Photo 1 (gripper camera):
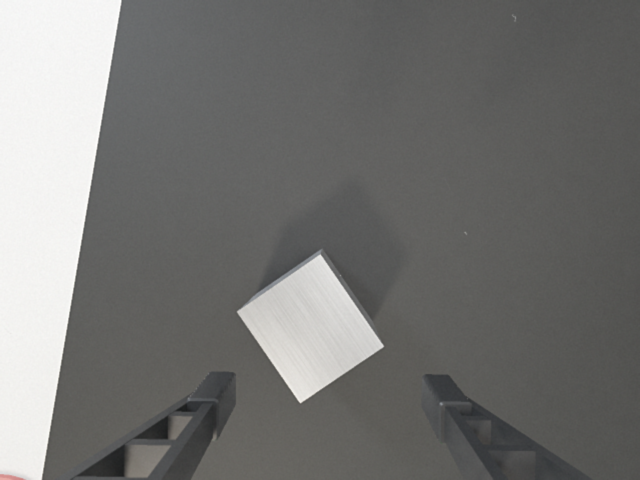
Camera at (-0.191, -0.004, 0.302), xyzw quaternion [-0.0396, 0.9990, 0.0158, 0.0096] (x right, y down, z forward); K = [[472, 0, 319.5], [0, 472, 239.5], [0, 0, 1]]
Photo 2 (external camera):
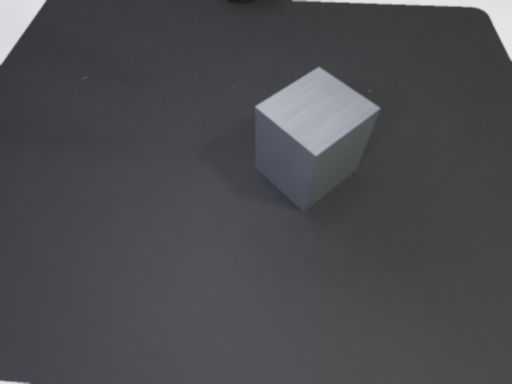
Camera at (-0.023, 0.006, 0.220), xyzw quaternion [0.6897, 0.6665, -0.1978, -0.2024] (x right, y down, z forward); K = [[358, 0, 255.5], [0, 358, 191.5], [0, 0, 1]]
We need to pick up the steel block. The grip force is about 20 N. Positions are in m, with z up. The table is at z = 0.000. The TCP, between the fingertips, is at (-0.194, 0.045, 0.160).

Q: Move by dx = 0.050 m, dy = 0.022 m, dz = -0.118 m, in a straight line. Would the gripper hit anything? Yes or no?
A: Yes

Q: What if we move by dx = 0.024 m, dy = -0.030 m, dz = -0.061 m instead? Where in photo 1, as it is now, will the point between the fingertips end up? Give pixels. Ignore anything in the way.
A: (277, 267)

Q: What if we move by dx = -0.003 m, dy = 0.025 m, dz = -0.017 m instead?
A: (330, 444)

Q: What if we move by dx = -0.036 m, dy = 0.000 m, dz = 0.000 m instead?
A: (446, 400)

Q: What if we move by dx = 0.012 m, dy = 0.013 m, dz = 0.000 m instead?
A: (284, 429)

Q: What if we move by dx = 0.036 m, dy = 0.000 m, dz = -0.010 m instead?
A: (220, 370)

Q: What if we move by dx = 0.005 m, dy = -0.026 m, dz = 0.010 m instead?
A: (317, 309)
